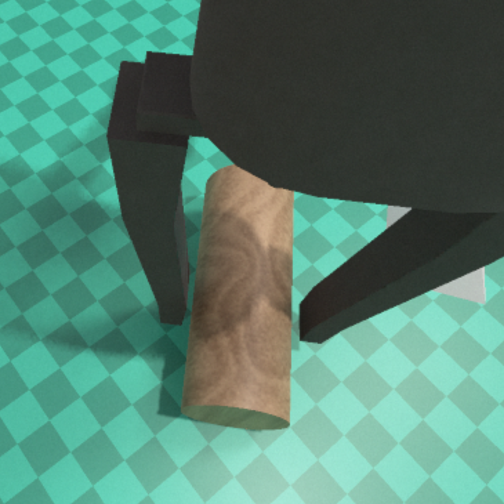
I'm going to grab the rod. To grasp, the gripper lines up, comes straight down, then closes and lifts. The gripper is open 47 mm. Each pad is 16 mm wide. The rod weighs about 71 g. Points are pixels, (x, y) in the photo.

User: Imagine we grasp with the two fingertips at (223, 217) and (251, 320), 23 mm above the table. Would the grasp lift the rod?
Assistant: No
